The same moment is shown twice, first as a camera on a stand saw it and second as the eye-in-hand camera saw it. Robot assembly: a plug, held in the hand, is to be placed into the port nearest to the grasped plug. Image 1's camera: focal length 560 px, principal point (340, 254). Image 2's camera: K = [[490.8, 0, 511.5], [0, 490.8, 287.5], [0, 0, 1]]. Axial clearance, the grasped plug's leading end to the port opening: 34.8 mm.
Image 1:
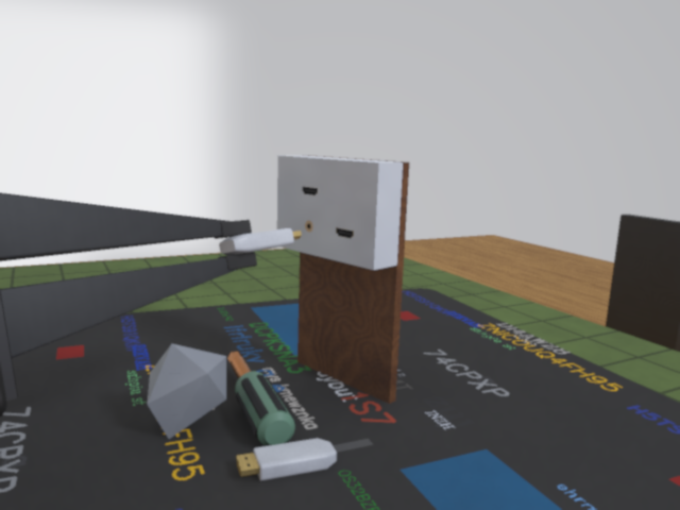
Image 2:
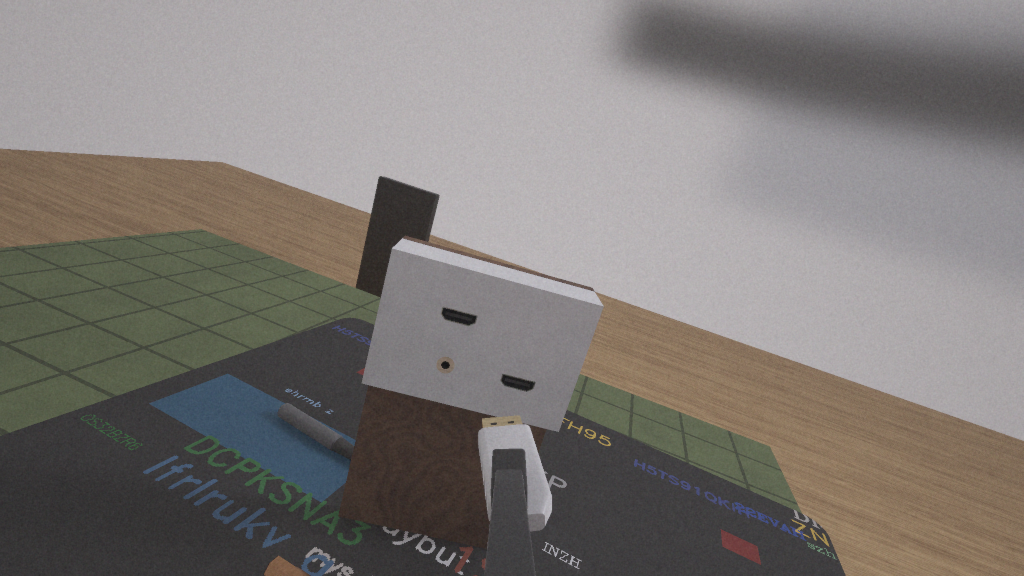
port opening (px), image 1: (344, 233)
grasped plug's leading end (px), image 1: (292, 236)
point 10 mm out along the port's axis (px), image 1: (332, 234)
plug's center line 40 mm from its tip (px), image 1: (240, 244)
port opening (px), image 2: (517, 383)
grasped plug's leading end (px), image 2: (500, 421)
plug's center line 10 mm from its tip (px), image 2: (504, 438)
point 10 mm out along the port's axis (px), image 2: (518, 394)
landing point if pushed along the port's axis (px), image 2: (501, 378)
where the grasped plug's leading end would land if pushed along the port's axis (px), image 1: (336, 230)
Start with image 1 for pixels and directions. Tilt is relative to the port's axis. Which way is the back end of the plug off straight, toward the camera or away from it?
Toward the camera, by 8°.
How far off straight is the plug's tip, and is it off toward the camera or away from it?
8°, away from the camera
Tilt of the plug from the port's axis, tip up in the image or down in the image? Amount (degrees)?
up, 1°
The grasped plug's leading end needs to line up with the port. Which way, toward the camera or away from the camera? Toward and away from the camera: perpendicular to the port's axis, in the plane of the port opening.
toward
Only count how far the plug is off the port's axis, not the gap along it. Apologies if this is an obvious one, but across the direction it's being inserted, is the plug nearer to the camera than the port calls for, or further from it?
further
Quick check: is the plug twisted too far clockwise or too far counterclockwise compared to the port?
counterclockwise
